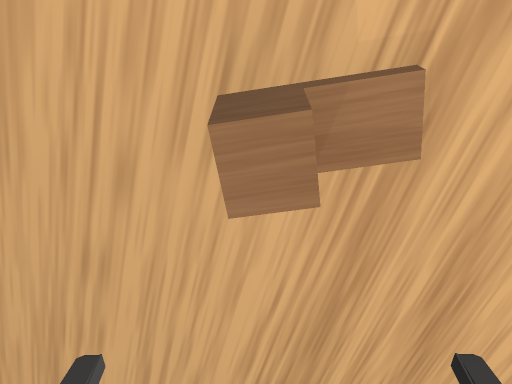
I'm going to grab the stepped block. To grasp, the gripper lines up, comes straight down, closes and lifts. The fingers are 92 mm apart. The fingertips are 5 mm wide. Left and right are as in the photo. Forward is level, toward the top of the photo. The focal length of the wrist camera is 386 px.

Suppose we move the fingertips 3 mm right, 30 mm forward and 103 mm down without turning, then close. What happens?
It's held firmly, and lifts cleanly.
